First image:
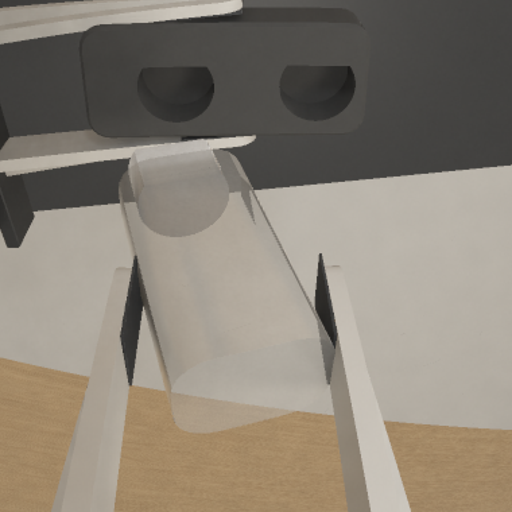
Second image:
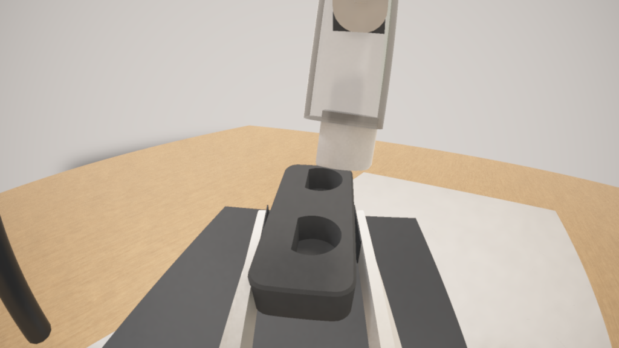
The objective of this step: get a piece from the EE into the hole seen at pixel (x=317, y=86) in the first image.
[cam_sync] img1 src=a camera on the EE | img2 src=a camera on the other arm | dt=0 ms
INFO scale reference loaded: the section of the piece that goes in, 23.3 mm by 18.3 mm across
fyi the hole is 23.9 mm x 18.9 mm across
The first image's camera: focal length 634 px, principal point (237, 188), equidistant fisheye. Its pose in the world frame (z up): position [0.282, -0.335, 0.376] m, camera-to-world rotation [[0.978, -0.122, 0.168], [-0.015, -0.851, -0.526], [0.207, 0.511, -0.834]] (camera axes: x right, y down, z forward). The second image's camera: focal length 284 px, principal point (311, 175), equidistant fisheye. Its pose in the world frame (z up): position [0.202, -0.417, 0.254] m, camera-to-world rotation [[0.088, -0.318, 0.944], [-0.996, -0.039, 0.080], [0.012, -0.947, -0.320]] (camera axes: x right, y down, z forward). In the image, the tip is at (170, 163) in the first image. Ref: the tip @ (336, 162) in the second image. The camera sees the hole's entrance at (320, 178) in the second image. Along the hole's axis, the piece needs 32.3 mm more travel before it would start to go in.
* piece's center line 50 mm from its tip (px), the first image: (219, 296)
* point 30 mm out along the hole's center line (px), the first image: (331, 130)
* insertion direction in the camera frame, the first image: [-0.02, -0.53, 0.85]
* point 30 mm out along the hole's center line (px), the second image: (321, 124)
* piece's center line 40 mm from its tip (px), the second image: (352, 43)
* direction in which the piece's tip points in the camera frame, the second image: [-0.12, 0.96, 0.25]
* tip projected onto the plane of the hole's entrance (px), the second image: (332, 234)
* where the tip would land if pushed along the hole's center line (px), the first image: (178, 112)
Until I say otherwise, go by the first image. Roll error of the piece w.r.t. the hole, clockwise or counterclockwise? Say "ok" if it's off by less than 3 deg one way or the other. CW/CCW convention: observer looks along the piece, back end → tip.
ok
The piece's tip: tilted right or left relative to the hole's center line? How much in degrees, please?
left, 15 deg
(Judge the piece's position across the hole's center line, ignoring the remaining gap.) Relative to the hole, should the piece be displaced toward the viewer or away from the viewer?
Toward the viewer
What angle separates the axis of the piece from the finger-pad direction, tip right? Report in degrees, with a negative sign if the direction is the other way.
-16
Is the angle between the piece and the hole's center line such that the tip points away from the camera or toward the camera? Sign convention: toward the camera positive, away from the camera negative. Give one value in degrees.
7
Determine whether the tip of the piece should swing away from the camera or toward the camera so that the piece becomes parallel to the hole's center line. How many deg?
away, 7 deg
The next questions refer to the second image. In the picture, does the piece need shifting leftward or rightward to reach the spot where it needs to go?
It needs shifting leftward.
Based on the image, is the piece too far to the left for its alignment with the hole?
No
